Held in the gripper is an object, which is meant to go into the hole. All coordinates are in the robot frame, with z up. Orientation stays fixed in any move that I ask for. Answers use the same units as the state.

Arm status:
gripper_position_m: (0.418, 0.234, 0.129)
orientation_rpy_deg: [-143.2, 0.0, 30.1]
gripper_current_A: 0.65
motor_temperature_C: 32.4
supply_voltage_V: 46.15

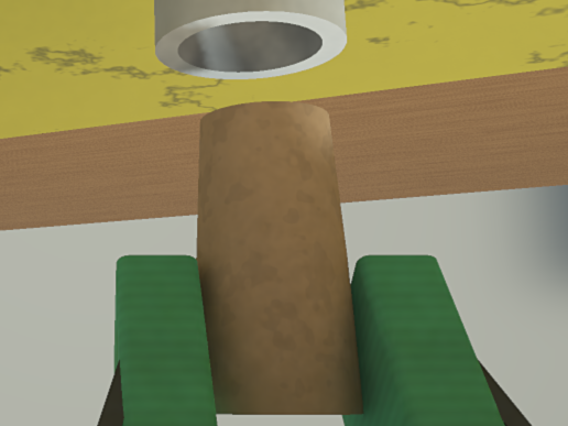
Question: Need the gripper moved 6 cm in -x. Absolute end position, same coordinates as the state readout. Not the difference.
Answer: (0.358, 0.234, 0.129)

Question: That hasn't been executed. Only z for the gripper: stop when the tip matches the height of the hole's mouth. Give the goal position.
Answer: (0.418, 0.234, 0.121)

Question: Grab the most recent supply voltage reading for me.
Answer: 46.15 V
